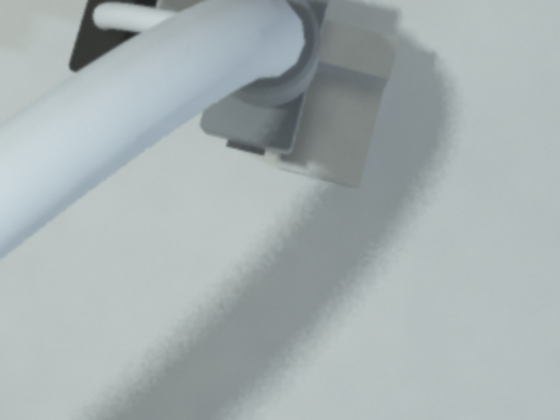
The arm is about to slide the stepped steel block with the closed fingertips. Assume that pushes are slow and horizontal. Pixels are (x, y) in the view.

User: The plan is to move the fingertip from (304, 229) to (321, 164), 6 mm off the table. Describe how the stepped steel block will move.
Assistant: It slides along with almost no turn.
